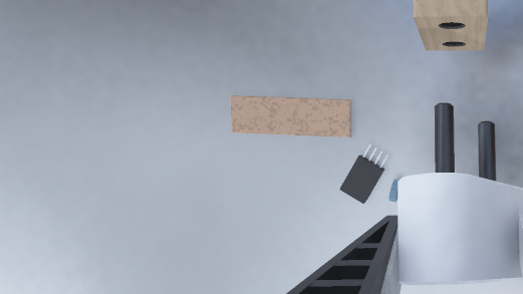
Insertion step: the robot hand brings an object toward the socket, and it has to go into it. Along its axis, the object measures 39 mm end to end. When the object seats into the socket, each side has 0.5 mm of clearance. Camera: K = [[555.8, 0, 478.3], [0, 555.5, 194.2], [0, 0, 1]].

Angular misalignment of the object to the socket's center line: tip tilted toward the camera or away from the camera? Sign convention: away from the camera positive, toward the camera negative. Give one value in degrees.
10.4

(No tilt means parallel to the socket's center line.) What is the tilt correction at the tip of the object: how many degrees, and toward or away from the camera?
10.4° toward the camera

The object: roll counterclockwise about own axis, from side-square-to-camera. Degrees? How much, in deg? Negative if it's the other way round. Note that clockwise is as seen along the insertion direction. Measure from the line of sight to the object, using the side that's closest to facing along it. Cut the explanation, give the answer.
31.5

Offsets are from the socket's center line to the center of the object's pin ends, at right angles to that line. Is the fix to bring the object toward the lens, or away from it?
Away from the lens, 2.5 mm.

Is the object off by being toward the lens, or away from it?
Toward the lens, 2.5 mm.

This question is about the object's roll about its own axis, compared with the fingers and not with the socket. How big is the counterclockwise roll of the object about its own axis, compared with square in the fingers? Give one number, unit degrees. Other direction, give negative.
31.4

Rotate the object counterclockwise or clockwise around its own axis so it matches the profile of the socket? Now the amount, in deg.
Clockwise, 31.4°
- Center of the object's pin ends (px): [466, 114]
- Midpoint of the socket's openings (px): [453, 35]
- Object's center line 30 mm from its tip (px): [468, 240]
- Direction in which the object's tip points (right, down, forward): [-0.02, -0.99, 0.13]

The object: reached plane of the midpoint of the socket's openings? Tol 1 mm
No
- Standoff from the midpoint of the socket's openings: 19.0 mm
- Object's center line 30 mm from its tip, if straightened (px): [468, 239]
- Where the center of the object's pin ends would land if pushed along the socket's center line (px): [465, 33]
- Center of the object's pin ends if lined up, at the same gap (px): [454, 115]
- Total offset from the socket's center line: 3.9 mm
